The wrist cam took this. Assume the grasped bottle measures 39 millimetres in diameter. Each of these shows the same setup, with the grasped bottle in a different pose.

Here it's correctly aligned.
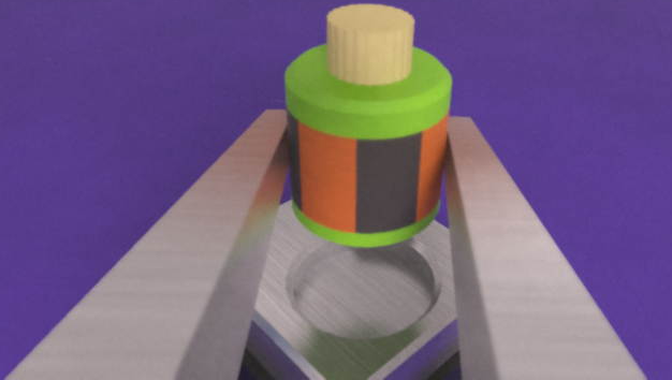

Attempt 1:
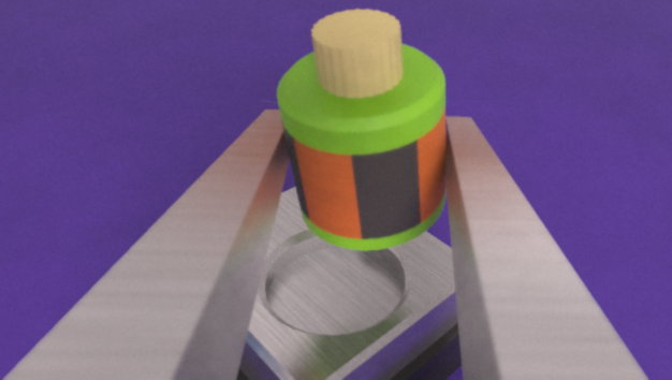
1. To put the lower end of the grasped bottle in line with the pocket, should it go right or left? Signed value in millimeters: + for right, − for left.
-10.4

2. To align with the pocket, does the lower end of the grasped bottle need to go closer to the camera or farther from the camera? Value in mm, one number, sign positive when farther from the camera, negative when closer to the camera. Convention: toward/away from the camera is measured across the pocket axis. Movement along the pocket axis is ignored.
1.3

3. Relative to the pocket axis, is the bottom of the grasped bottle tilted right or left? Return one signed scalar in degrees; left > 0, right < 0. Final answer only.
-6

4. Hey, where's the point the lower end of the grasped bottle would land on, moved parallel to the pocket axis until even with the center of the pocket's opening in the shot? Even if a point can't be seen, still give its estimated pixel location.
(371, 276)

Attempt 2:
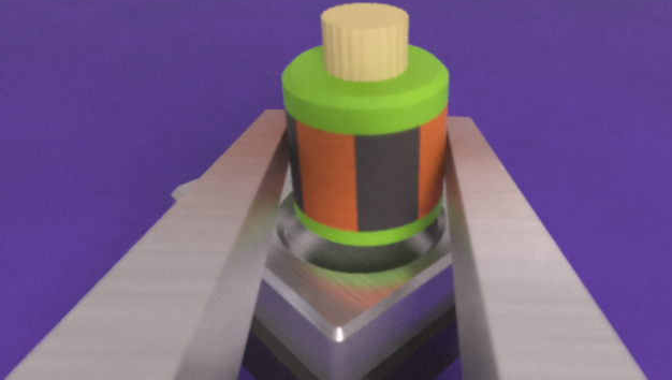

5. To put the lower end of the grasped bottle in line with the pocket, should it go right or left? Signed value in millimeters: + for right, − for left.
-1.9

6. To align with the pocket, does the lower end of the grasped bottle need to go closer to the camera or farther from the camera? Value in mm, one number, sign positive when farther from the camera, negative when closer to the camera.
-1.6

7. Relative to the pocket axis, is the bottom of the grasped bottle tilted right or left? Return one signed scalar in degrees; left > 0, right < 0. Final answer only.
-2

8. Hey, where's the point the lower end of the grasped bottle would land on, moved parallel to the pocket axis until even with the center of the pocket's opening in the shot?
(369, 211)

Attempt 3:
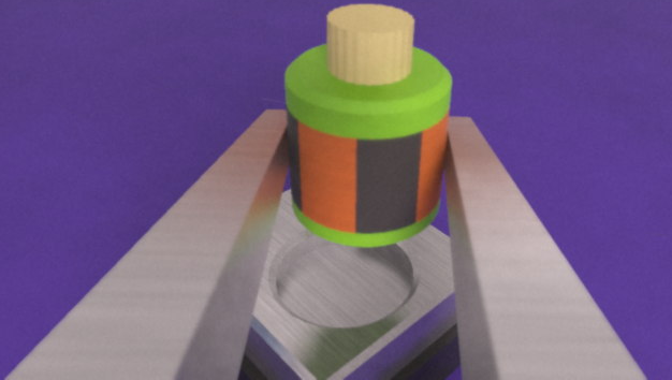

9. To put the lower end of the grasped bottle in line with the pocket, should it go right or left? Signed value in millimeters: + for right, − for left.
-5.7

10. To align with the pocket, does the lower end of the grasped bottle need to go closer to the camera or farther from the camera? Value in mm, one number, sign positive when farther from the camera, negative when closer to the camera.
5.8

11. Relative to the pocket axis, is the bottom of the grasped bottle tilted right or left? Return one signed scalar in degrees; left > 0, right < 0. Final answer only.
0

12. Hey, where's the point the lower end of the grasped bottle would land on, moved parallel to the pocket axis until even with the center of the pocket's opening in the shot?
(365, 282)

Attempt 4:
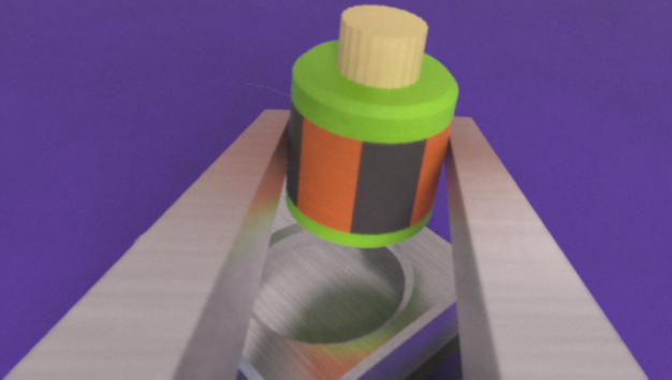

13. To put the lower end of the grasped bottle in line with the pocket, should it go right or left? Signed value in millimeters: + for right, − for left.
-7.2

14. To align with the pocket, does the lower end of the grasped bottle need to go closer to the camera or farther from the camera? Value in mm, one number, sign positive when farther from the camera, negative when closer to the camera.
-11.6

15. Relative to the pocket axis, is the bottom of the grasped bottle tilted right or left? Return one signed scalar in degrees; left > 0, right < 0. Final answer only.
3

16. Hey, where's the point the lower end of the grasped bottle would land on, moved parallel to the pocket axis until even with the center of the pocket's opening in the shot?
(356, 244)

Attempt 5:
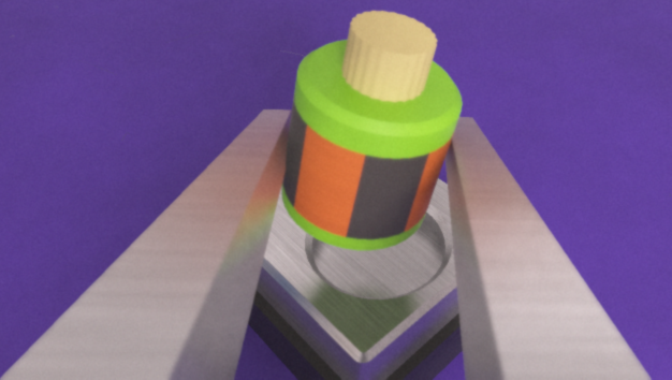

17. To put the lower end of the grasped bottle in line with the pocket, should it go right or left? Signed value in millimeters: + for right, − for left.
7.3

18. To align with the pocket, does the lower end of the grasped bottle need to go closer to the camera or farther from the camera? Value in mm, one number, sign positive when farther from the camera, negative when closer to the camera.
7.5

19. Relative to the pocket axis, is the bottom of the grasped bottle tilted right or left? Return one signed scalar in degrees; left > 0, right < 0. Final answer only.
10

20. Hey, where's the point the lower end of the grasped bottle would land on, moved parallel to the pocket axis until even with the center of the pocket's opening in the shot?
(354, 257)

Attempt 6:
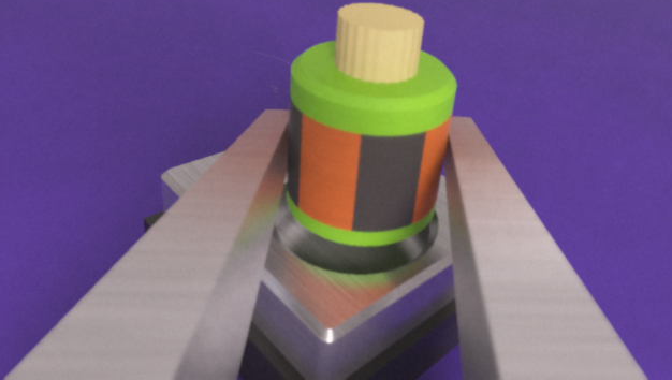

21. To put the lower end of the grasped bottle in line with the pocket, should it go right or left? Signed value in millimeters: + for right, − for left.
-1.3

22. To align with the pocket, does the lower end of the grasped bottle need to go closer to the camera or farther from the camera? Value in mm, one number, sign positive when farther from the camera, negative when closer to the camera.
-2.0

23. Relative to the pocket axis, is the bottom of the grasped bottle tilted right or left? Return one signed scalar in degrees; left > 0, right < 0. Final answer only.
-1

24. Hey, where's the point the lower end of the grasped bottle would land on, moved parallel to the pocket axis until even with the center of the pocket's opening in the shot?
(360, 209)

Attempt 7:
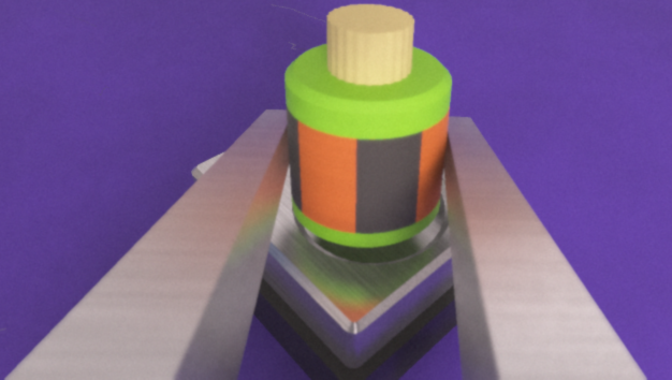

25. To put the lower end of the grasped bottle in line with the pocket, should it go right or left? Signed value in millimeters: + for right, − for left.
1.8

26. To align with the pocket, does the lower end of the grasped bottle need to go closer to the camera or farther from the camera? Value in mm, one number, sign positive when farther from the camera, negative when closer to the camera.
6.2

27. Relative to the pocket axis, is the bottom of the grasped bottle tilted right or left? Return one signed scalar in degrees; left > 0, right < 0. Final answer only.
-1

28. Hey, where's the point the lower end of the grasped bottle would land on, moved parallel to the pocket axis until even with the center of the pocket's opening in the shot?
(366, 215)
